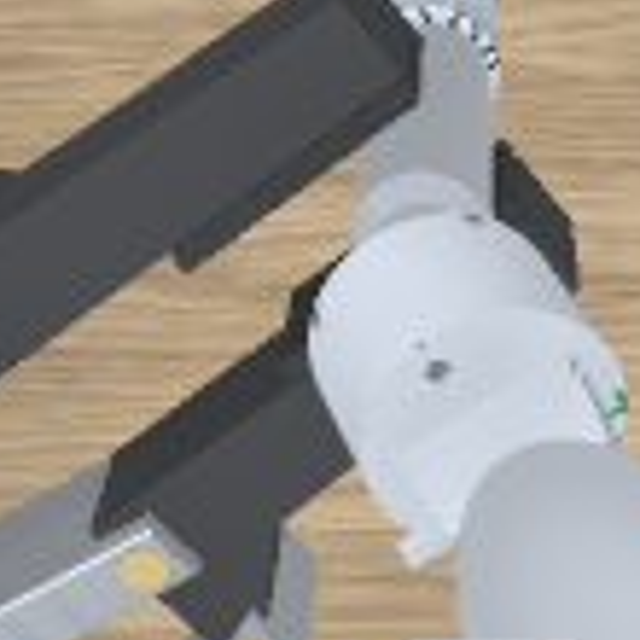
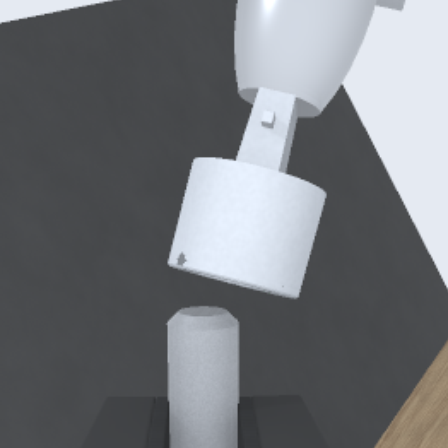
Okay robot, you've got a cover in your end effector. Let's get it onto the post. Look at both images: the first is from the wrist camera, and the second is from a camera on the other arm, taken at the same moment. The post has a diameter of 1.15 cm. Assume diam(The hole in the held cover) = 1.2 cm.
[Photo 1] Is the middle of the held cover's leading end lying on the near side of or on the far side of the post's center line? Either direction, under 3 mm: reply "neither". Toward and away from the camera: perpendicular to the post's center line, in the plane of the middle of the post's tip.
far side
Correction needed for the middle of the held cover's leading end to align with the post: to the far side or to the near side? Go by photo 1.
near side
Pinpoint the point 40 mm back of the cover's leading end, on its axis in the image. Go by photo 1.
(609, 617)
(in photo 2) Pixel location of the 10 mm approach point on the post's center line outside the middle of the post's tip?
(202, 247)
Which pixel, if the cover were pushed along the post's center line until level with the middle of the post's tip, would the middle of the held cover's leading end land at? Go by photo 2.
(232, 314)
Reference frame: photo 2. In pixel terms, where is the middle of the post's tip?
(202, 311)
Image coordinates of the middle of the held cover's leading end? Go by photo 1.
(435, 328)
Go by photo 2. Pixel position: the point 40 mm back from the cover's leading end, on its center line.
(302, 16)
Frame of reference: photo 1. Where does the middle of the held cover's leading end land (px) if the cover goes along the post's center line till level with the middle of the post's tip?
(436, 303)
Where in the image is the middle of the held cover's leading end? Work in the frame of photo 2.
(232, 282)
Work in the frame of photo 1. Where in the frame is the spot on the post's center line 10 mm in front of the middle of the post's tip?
(419, 295)
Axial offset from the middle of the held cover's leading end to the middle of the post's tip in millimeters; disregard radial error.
5.0 mm
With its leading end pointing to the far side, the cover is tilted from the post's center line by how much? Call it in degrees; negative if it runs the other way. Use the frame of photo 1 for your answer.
-4
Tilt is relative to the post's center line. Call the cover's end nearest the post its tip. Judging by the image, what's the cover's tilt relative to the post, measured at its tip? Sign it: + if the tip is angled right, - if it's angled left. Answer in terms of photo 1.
-18°
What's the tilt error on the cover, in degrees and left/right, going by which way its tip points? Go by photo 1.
18° left
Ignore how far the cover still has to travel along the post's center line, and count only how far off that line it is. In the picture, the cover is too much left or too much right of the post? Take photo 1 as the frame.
Too much right
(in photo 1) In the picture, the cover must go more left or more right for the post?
More left
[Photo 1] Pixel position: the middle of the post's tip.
(422, 246)
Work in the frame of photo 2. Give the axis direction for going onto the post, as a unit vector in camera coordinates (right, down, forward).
[0.01, 0.94, 0.34]
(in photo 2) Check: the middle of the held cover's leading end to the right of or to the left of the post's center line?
right
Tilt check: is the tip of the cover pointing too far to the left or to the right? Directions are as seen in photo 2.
left
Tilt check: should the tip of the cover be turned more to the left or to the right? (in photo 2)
right
